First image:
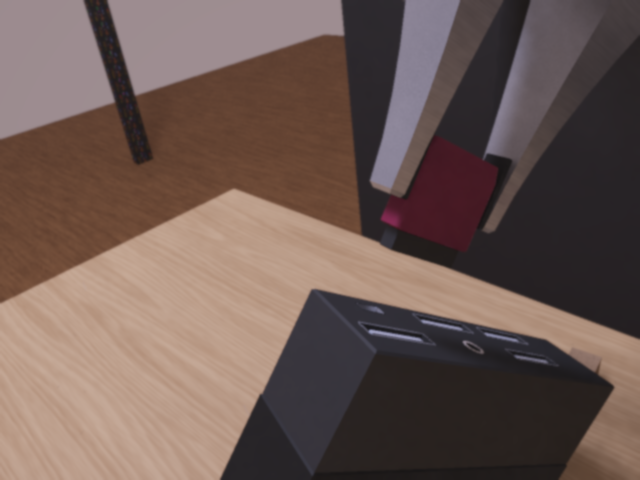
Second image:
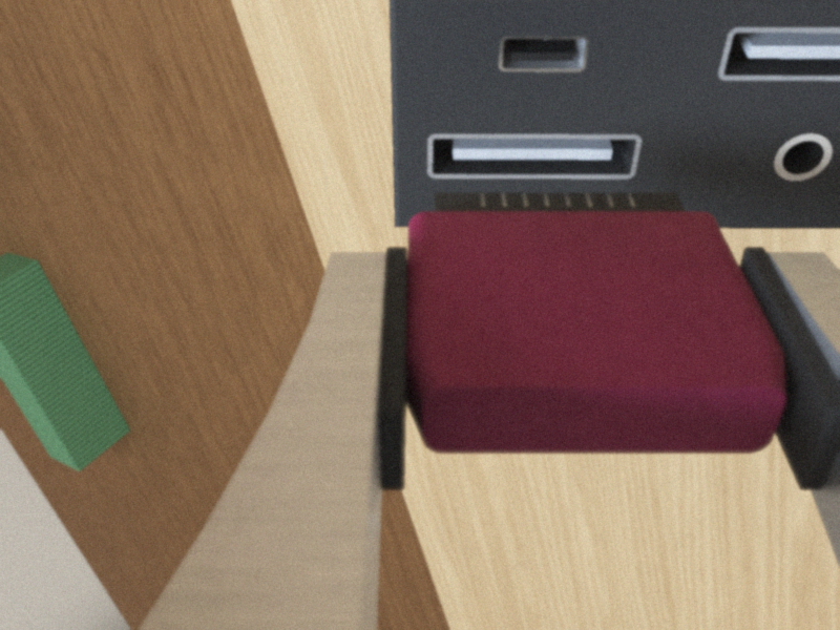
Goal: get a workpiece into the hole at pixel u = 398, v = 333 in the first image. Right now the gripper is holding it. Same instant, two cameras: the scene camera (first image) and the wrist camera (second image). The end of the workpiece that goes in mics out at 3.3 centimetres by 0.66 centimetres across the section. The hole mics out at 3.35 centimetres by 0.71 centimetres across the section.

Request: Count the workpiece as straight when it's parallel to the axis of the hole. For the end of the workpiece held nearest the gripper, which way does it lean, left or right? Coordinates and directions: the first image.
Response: left

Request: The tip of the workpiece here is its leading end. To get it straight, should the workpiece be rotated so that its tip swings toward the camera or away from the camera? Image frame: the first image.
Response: Away from the camera

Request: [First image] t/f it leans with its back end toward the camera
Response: false

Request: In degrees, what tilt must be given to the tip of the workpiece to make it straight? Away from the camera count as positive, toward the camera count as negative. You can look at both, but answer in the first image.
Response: +4.3°

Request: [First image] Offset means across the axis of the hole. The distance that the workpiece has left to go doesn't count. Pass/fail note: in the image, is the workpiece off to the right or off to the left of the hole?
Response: Off to the left

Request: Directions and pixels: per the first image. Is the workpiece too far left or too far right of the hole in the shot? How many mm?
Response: Left, 6.8 mm

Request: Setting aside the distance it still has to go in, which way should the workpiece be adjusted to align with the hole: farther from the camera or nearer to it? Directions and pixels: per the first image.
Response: Nearer
